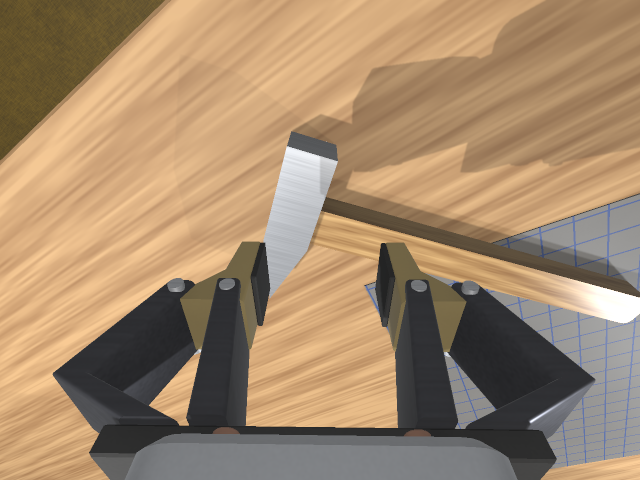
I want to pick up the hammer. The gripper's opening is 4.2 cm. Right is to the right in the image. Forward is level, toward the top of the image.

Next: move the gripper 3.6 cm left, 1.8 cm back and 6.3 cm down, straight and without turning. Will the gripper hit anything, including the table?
Yes.
